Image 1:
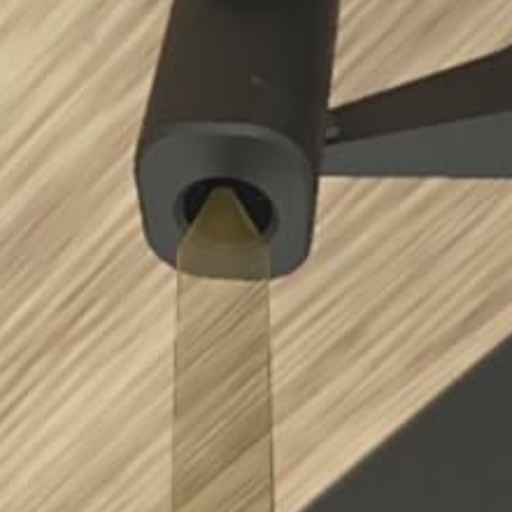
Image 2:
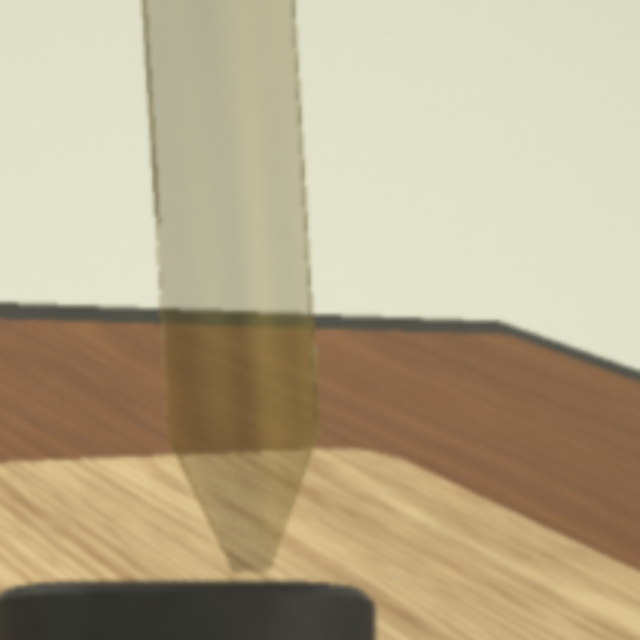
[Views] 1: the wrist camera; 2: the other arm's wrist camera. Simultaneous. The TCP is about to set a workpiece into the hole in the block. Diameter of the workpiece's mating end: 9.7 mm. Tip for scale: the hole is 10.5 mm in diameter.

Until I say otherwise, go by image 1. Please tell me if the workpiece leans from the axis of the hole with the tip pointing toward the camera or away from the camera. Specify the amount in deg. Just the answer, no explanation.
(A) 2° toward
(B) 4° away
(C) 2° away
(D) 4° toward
A

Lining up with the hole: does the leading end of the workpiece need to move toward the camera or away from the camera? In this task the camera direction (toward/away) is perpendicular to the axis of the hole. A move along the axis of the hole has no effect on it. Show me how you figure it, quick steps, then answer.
Image 1: tip at (222, 194), hole at (226, 217)
Image 2: tip at (251, 571), hole at (172, 599)
Let g be the gap along the axis, d the offset away from image 1's camera, and s the offset to the right in image 1
s ≈ -0.8 mm
In image 1 it looks -2.3 mm out along the axis: 0.71 g + 0.7 d = -2.3
In image 2 it looks 1.8 mm out along the axis: 0.99 g - 0.02 d + 0.12 s = 1.8
Solving: g = 1.8 mm, d = -5.1 mm
Answer: Away

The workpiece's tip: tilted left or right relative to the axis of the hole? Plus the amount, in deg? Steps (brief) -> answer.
Tip at (222, 194)
30 mm back along its center line: (222, 427)
If it were straight, that would be at (182, 416)
The difference has a component of 41.9 px right
At about 10.34 px/mm, that's 41.9 / 10.34 = 4.1 mm
Its rear end leans asin(4.1 / 30) = 8° that way, so its tip points left
Answer: Left, 8°
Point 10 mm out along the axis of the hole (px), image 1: (214, 282)
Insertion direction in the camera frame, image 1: [0.13, -0.85, 0.51]
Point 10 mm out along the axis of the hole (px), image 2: (172, 446)
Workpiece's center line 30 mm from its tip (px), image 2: (223, 99)
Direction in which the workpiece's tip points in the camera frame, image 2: [0.06, 1.00, 0.05]
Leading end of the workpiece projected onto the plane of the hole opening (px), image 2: (252, 598)
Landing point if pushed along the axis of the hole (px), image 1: (224, 183)
